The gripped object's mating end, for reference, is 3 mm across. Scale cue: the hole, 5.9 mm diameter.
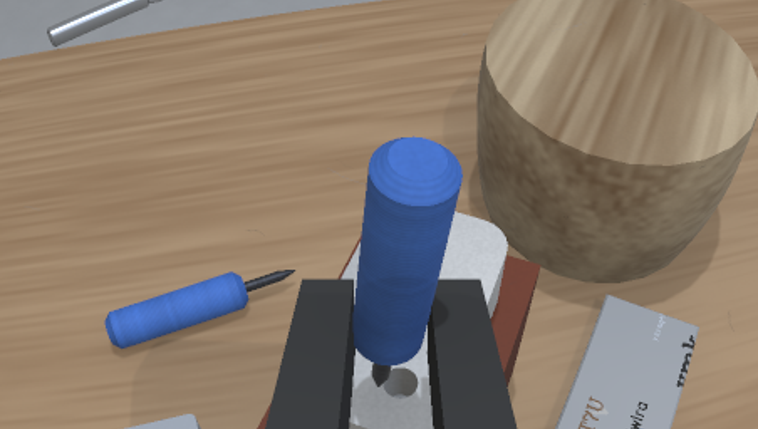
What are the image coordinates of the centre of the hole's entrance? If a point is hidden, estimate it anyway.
(400, 382)

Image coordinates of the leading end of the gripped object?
(378, 386)

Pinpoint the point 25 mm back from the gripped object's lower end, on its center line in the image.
(392, 305)

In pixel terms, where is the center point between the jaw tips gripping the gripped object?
(391, 316)

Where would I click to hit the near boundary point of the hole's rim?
(400, 398)

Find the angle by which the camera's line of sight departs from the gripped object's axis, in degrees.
27.6

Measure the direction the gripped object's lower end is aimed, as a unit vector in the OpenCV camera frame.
[-0.09, 0.70, 0.71]

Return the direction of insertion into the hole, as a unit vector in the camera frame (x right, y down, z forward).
[0.00, 0.70, 0.72]

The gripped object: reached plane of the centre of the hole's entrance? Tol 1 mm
yes

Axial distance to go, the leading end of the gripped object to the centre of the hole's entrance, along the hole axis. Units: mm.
0.2 mm

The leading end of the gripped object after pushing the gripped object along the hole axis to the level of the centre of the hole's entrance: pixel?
(378, 386)

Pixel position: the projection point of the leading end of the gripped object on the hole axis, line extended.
(400, 382)

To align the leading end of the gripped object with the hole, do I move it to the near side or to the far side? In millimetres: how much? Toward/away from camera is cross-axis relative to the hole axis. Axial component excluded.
0.7 mm to the far side

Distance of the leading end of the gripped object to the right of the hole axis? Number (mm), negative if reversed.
-3.7

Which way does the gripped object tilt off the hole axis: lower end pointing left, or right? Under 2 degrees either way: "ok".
left

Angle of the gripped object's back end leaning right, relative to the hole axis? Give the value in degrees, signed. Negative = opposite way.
5.3
